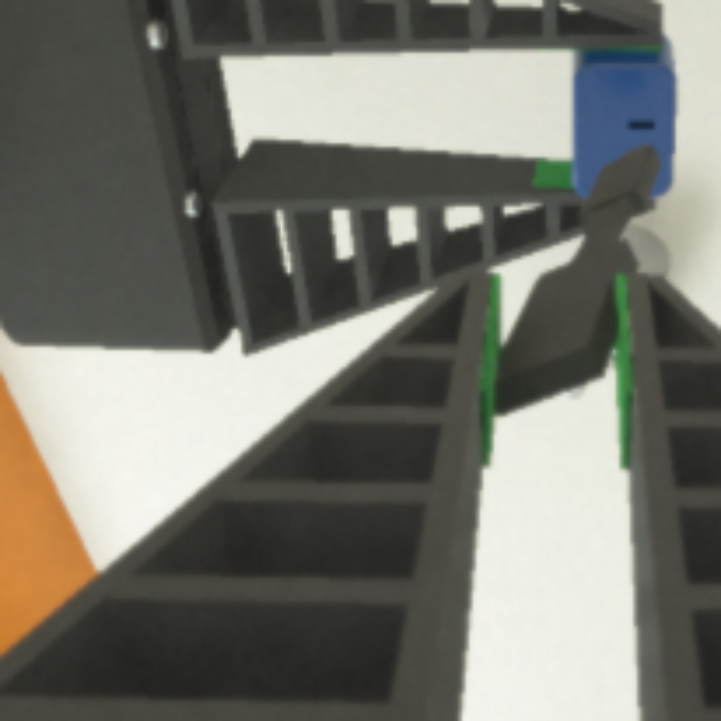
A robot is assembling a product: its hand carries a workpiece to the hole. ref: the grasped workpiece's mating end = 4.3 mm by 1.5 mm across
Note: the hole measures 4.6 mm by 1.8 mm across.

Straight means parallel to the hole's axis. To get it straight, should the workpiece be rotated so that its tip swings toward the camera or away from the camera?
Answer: Toward the camera
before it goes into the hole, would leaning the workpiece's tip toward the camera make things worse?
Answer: no
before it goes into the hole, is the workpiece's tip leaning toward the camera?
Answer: no
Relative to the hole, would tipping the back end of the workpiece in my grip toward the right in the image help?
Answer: Yes
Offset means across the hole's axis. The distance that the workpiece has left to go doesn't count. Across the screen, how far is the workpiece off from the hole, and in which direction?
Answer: 1.0 mm to the left
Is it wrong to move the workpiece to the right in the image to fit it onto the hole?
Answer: No
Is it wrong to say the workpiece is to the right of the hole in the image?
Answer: Yes
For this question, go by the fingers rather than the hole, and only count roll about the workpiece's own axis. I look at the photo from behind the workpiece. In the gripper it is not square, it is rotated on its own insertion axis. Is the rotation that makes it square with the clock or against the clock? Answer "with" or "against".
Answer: with
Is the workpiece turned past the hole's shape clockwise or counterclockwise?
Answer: counterclockwise
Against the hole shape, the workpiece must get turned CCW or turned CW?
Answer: CW
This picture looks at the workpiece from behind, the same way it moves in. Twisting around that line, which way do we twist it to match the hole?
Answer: Clockwise.
